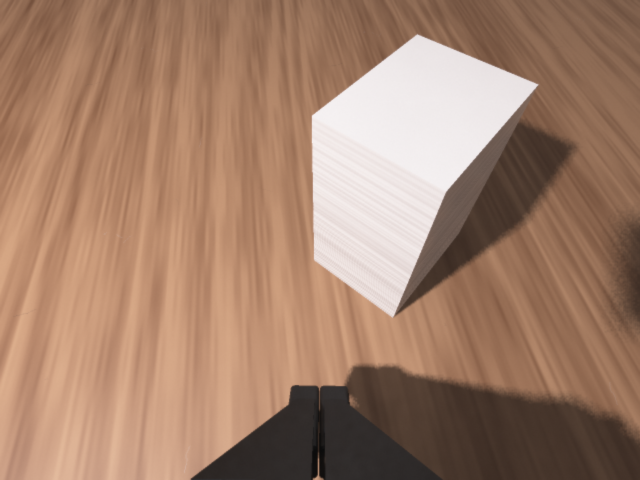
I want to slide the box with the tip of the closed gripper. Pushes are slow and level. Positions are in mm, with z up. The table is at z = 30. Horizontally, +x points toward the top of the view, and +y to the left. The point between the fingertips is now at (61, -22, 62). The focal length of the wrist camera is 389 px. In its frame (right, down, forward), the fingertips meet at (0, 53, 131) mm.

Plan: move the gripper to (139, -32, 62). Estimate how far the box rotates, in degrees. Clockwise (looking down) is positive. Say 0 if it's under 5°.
22

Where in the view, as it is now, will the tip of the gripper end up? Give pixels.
(341, 212)

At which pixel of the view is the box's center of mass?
(403, 189)

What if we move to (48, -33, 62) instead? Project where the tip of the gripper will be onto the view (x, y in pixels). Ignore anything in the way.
(355, 439)

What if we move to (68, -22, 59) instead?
(319, 378)

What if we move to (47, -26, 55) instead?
(333, 445)
